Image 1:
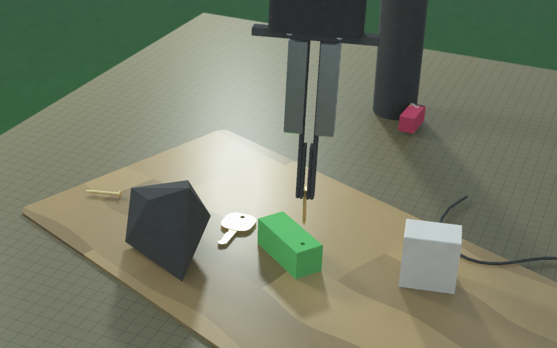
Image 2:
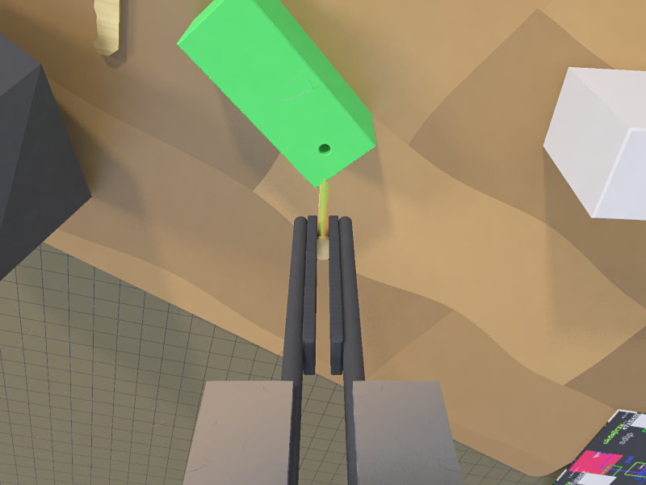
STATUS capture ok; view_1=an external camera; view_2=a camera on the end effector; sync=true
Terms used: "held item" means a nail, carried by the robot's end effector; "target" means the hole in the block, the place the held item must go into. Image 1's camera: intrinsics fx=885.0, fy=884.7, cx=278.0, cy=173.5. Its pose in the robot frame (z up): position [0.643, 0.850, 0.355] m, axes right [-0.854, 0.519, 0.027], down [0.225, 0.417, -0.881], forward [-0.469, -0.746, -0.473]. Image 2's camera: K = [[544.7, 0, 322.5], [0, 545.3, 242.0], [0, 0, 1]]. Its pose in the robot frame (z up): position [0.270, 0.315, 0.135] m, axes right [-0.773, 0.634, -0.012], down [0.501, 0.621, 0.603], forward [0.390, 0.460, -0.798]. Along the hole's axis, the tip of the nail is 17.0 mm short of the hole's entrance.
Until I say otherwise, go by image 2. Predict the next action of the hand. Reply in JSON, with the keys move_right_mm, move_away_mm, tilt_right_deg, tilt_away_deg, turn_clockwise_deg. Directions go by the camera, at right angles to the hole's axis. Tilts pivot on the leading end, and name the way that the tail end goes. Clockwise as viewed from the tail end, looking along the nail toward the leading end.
{"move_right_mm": -0.2, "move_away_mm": -0.2, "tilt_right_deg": 0, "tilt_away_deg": 0, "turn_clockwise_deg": 0}
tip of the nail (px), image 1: (303, 225)
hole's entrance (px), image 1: (302, 243)
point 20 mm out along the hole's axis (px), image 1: (303, 221)
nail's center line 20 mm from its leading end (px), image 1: (304, 202)
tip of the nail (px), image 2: (324, 179)
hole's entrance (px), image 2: (324, 149)
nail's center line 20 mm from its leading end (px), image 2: (323, 220)
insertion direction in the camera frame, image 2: [0.01, -0.60, 0.80]
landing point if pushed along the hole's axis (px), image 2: (325, 150)
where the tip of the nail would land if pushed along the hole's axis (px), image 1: (303, 243)
